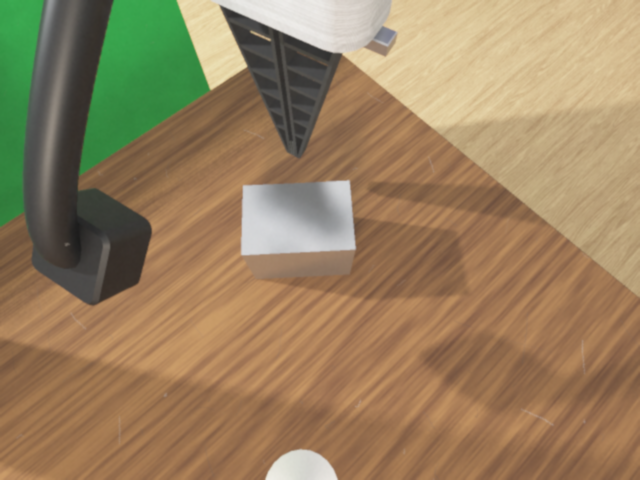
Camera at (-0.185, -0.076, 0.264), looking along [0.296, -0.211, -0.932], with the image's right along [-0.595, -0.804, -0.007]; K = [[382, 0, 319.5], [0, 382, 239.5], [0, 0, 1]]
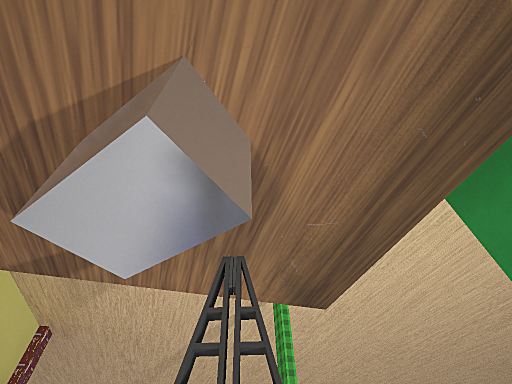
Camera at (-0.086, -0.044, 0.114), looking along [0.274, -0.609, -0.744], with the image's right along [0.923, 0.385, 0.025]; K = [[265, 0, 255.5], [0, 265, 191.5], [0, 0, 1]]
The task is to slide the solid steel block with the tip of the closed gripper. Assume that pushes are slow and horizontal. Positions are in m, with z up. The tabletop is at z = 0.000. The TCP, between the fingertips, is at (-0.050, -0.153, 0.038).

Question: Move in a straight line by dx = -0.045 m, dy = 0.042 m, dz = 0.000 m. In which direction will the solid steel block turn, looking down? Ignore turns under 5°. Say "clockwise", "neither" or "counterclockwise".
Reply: counterclockwise
